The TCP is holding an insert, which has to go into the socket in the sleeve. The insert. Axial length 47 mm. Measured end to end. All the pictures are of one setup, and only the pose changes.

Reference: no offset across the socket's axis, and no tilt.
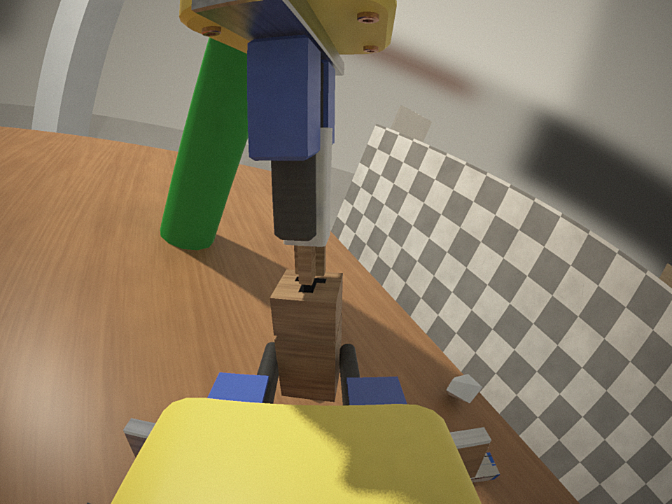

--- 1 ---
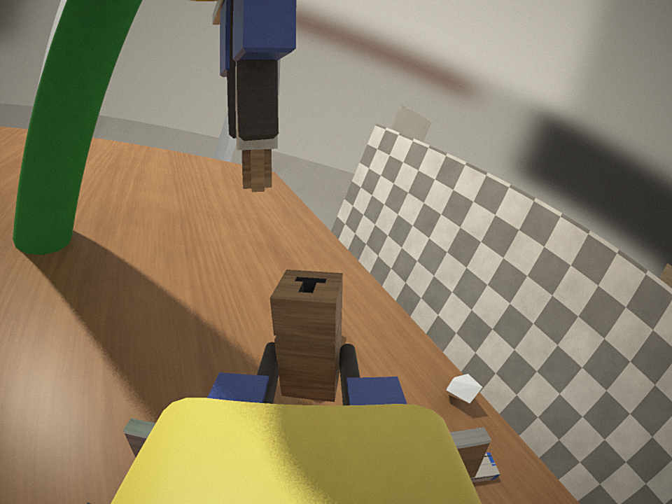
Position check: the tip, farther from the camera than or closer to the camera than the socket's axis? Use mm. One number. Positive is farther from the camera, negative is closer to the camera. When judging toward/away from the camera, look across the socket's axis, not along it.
12.3
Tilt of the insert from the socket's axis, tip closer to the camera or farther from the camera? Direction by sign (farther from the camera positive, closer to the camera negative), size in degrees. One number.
-1
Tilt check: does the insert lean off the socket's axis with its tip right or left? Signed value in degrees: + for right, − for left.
-1
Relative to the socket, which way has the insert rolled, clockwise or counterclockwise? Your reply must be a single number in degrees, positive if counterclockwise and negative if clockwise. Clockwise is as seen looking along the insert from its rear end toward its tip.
22
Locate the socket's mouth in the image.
(308, 284)

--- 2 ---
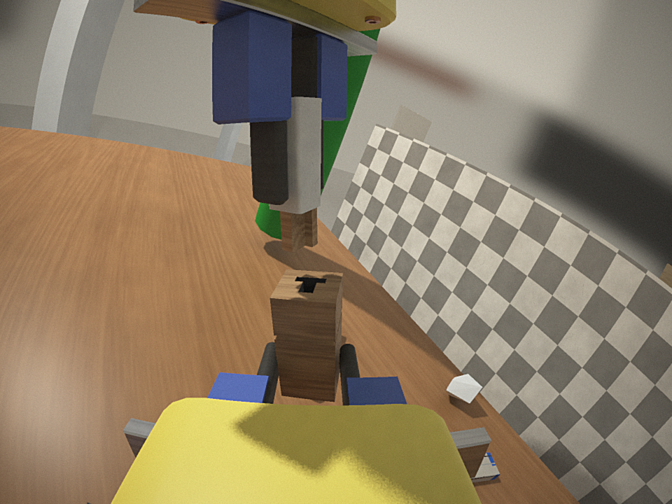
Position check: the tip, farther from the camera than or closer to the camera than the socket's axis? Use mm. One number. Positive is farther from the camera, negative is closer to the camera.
5.3
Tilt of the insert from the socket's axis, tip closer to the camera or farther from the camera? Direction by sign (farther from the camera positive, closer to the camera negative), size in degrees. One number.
1
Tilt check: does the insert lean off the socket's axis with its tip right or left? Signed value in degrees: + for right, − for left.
1
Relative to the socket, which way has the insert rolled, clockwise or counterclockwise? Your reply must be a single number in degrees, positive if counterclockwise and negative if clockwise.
-24
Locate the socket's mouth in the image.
(308, 284)

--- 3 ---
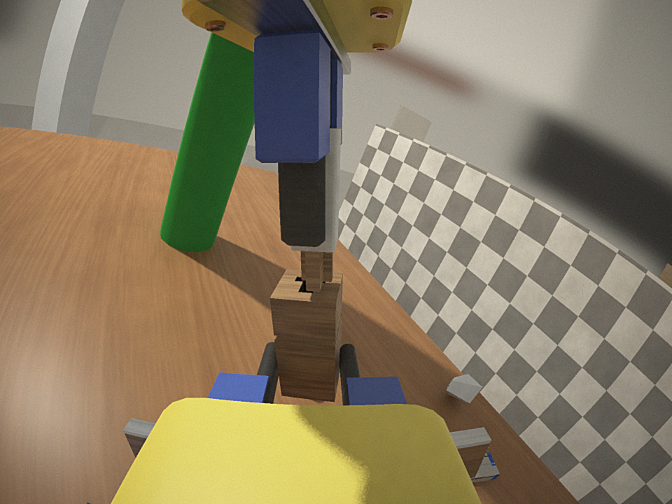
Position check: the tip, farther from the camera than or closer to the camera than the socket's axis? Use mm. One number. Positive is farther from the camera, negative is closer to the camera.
-4.2
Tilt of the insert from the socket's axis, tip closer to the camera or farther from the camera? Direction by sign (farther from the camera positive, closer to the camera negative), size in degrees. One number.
0
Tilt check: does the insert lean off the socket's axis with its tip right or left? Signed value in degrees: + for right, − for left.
0
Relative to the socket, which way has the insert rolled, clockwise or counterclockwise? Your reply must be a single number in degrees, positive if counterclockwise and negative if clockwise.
1
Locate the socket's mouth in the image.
(308, 284)

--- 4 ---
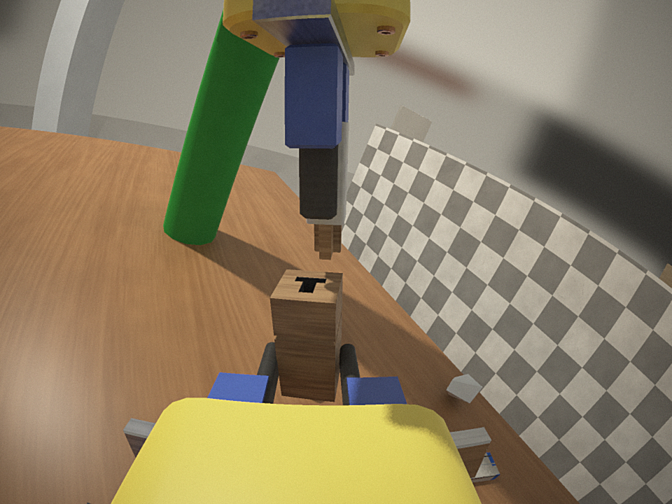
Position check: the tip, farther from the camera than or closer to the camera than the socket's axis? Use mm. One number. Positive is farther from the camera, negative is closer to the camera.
15.2
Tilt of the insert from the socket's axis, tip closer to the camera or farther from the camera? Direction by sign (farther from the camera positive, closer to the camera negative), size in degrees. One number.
1
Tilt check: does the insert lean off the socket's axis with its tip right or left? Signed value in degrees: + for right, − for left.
0
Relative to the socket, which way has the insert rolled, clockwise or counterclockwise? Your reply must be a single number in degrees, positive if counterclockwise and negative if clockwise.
1
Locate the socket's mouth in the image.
(308, 284)

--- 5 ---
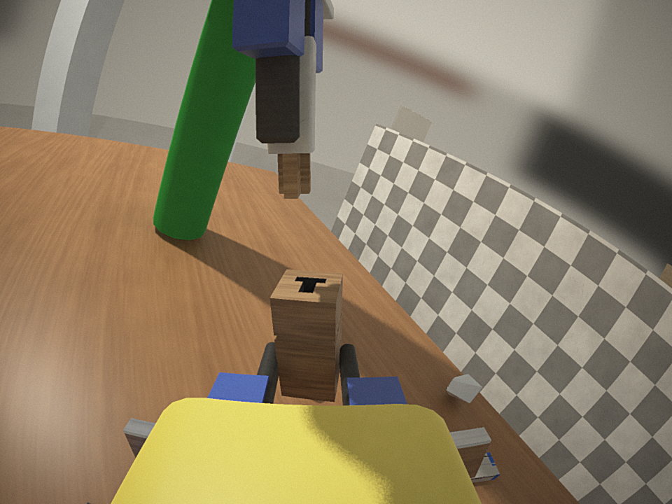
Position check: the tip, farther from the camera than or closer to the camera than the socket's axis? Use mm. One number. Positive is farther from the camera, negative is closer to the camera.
4.1
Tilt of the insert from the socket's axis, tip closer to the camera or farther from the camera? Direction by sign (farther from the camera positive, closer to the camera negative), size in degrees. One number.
0
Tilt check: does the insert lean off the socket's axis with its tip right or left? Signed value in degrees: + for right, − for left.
0
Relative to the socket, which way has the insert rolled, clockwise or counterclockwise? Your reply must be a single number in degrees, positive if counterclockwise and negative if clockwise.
5
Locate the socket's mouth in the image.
(308, 284)

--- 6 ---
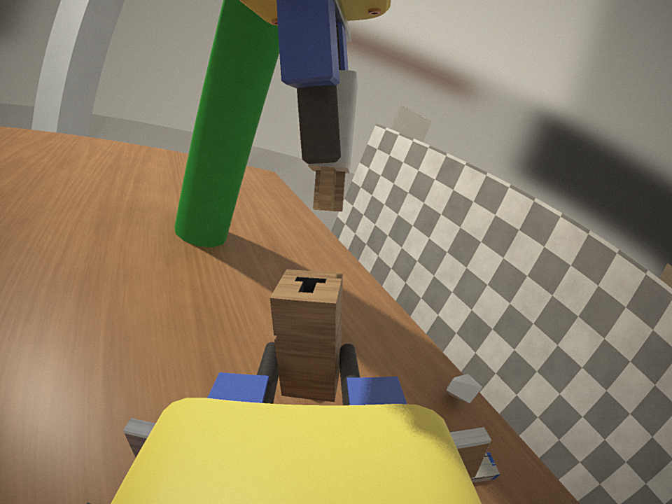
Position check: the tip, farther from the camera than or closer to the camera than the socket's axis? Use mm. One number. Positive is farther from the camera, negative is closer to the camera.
9.1
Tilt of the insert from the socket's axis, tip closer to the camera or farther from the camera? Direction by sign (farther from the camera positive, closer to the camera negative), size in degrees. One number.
-17
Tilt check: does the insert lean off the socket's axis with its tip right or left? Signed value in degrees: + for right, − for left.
-5
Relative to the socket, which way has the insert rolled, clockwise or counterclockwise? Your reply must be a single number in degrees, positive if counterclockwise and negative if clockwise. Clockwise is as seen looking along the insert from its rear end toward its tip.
0
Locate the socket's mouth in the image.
(308, 284)
